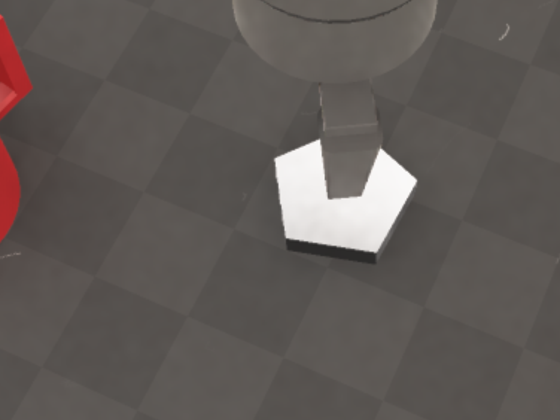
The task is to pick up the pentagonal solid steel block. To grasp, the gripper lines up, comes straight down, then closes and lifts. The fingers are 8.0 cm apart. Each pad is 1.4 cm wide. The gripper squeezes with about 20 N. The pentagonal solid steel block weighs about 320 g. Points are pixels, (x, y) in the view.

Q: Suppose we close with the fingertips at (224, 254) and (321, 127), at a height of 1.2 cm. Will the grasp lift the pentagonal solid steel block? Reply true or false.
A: false
